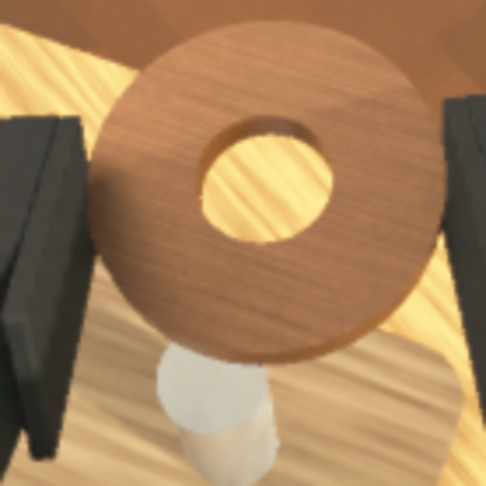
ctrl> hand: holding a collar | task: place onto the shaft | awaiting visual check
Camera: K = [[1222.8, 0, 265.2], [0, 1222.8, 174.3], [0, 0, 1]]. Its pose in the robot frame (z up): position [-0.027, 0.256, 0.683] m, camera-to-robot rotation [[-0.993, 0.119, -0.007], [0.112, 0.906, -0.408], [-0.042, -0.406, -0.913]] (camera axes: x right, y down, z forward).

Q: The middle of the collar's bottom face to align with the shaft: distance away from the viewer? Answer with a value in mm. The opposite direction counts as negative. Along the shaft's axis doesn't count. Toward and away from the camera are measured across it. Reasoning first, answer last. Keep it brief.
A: Leading end at x=268, y=195, shaft at x=211, y=378
Gap along the axis ≈ 26.7 mm
Pushed straight on, it lands at x=276, y=275
Its miss has a component of 88.1 px away from the viewer
Scale that way ≈ 7.51 px/mm
Offset = 88.1 / 7.51 = 11.7 mm
=> -11.7
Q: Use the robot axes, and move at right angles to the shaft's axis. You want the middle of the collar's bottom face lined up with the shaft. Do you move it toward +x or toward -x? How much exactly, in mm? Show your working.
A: Move to the right ≈ -10.7 mm, along [-1.00, -0.08, 0.00]
Move away from the viewer ≈ -11.7 mm, along [0.08, -1.00, 0.00]
x: -10.7 × -1.0 + -11.7 × 0.08 = 9.8 mm
=> +x, 9.8 mm
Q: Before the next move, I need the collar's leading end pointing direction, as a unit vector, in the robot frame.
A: [-0.06, 0.00, -1.00]
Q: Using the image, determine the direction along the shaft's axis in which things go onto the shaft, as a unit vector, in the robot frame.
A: [0.00, 0.00, -1.00]
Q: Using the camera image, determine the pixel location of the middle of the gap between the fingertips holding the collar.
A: x=265, y=170
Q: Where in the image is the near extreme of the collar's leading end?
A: x=304, y=362
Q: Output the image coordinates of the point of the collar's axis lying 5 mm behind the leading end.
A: x=263, y=177
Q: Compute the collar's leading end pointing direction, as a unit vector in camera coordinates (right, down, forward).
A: [0.10, 0.40, 0.91]
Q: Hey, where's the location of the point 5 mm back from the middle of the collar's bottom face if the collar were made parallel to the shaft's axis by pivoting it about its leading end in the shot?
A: x=266, y=177
